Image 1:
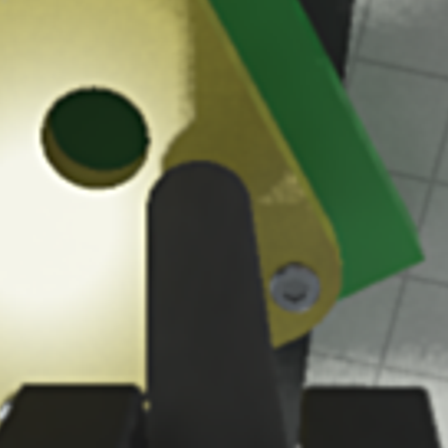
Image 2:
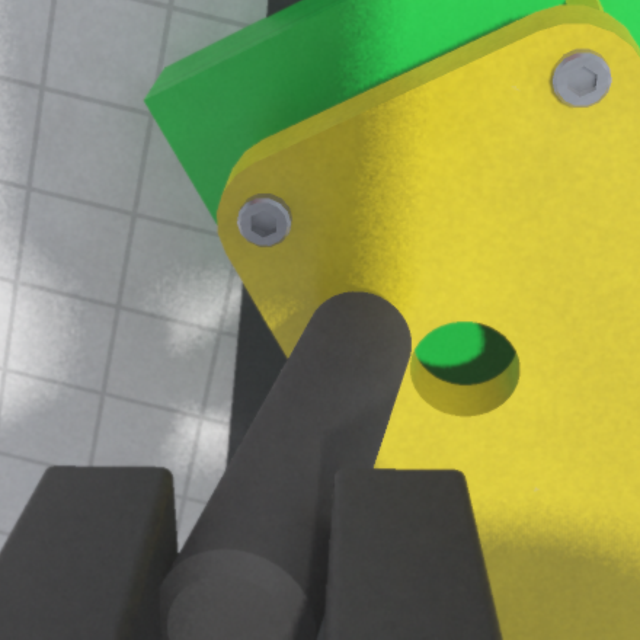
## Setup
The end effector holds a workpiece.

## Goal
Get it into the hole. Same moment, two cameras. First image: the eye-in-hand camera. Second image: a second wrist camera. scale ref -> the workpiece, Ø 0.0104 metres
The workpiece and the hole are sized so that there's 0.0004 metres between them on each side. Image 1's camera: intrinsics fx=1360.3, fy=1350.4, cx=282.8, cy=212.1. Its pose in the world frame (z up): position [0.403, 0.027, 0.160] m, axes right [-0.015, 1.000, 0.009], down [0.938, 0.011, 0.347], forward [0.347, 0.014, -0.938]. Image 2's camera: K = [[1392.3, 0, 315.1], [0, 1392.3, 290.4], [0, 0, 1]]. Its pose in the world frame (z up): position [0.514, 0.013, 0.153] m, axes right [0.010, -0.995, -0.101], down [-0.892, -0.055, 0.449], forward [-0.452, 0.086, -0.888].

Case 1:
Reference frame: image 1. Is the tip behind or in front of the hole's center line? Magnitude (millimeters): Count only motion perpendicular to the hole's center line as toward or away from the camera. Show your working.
Image 1: tip at (198, 201), hole at (95, 139)
Image 2: tip at (360, 338), hole at (464, 369)
Let g be the gap along the axis, d the offset away from image 1's camera, and s the offset to the right in image 1
s ≈ 11.4 mm
In image 1 it looks 1.9 mm out along the axis: 0.32 g + 0.94 d - 0.12 s = 1.9
In image 2 it looks -2.9 mm out along the axis: 0.5 g - 0.82 d - 0.27 s = -2.9
Solving: g = 3.9 mm, d = 2.2 mm
=> Behind, 2.2 mm

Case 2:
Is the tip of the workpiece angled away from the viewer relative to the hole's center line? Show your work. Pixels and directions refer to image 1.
Tip at (198, 201)
30 mm back along its center line: (211, 377)
If it were straight, that would be at (179, 331)
The difference has a component of 39.6 px away from the viewer
At about 11.41 px/mm, that's 39.6 / 11.41 = 3.5 mm
Its rear end leans asin(3.5 / 30) = 7° that way, so its tip points toward the viewer
=> No

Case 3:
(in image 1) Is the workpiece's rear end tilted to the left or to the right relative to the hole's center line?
Right

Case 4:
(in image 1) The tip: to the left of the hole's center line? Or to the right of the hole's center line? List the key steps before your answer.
Tip at (198, 201), hole at (95, 139)
Gap along the axis ≈ 4.0 mm
Pushed straight in, it lands at (200, 188)
Its miss has a component of 114.0 px to the right
Scale that way ≈ 9.98 px/mm
Offset = 114.0 / 9.98 = 11.4 mm
=> Right
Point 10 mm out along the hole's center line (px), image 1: (82, 170)
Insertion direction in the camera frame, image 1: [-0.01, -0.35, 0.94]
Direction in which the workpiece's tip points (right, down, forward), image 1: [-0.09, -0.48, 0.87]
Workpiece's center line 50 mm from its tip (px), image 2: (242, 604)
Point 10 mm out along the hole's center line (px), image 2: (464, 422)
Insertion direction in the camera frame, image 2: [0.10, -0.45, 0.89]
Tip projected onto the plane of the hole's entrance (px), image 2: (363, 319)

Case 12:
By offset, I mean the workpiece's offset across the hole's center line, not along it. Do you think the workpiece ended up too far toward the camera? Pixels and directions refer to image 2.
Yes

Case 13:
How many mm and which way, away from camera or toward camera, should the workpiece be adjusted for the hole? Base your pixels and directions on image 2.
4.9 mm away from the camera.
